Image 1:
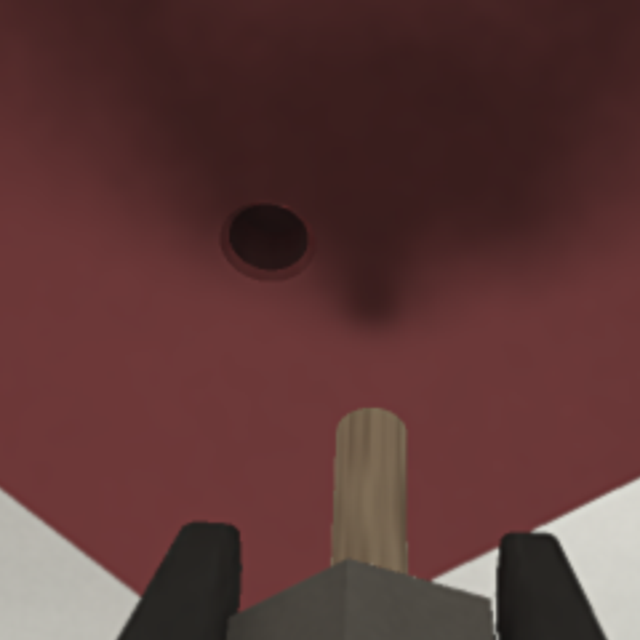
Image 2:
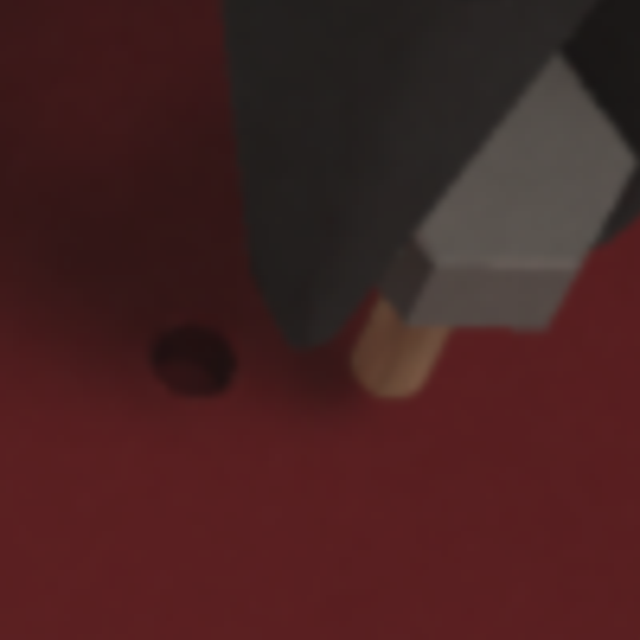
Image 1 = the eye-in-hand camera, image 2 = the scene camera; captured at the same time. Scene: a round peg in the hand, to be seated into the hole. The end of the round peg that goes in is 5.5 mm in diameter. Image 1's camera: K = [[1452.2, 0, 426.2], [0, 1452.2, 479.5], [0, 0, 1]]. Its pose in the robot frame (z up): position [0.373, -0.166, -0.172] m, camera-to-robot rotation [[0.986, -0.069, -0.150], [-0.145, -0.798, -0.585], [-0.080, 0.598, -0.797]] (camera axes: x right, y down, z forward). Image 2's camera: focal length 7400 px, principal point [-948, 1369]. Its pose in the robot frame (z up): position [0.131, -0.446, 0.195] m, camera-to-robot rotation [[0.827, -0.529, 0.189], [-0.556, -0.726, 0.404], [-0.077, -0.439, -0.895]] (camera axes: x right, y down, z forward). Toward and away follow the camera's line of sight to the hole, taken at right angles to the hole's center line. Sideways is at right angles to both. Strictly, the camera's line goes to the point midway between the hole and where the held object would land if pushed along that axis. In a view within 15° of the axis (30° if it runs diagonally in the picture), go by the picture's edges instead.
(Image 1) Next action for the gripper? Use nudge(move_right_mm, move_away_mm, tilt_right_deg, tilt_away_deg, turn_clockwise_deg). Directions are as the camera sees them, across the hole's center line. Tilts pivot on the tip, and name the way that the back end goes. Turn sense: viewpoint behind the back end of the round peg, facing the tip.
nudge(-9.1, -9.8, -1, -2, 0)
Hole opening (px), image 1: [268, 242]
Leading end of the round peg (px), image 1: [371, 433]
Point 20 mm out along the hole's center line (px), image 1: [246, 411]
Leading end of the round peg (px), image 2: [389, 364]
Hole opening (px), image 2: [196, 356]
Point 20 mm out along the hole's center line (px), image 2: [250, 216]
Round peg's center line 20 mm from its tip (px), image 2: [458, 229]
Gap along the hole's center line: 10 mm
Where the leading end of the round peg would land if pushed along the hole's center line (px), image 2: [359, 434]
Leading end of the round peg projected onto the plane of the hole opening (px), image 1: [374, 350]

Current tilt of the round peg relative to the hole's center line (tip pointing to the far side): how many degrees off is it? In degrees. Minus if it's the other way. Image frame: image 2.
1
